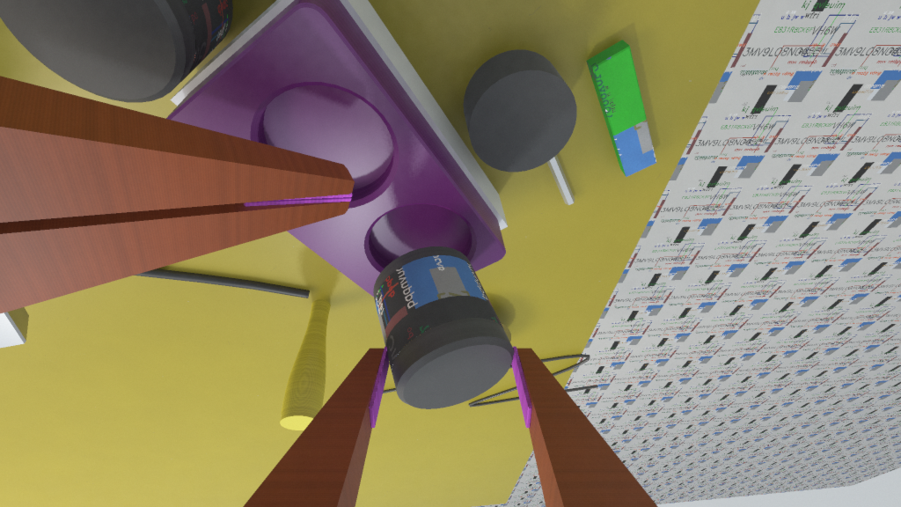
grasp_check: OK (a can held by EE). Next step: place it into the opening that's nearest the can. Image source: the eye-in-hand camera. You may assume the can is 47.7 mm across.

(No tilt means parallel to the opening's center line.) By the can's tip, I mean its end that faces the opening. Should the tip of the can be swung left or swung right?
It should be swung right.
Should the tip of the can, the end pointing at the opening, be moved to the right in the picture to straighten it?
Yes
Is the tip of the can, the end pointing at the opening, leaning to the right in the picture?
No
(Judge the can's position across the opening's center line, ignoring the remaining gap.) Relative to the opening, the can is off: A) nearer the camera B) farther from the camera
B
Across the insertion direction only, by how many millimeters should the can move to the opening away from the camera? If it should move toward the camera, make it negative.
-9.6 mm
